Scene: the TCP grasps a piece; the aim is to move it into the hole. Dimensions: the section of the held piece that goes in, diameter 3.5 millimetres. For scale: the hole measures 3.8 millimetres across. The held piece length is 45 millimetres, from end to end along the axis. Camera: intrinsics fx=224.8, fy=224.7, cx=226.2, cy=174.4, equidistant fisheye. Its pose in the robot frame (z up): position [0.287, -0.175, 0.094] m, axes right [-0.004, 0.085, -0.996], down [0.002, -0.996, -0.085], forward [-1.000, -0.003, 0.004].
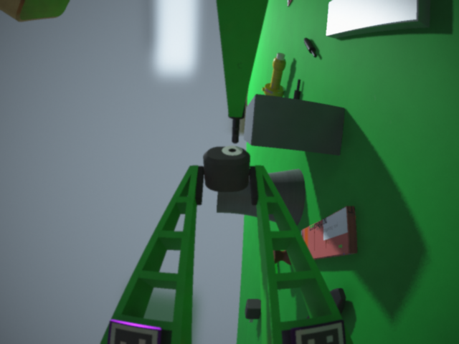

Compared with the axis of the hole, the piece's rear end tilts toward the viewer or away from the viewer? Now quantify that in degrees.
2 deg toward
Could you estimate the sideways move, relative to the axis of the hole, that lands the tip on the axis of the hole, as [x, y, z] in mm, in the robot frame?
[6.6, -4.6, 1.1]
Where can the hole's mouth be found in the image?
(232, 150)
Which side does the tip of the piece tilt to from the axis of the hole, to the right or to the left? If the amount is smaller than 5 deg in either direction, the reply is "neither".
neither
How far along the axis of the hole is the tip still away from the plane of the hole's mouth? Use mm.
0 mm
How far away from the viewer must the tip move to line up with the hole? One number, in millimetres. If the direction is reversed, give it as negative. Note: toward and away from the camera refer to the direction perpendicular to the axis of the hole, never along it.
-8
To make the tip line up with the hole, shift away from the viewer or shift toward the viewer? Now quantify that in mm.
8 mm toward
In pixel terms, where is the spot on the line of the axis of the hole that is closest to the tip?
(232, 150)
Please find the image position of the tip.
(235, 142)
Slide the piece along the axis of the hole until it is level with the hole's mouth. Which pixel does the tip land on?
(235, 142)
